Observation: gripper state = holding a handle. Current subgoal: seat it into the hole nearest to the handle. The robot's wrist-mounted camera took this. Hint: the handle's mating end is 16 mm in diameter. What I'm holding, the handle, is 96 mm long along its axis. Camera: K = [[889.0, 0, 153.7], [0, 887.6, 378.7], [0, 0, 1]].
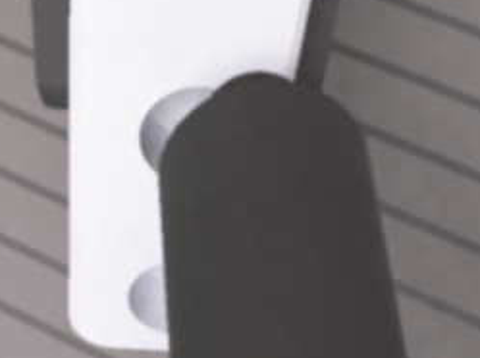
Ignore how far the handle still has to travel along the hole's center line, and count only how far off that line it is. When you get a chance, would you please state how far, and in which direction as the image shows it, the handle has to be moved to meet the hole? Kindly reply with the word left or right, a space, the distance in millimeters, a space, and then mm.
left 8.8 mm
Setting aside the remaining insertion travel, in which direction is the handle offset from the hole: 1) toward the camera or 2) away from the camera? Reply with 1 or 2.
1
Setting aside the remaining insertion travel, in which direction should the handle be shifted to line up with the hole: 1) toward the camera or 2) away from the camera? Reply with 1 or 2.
2
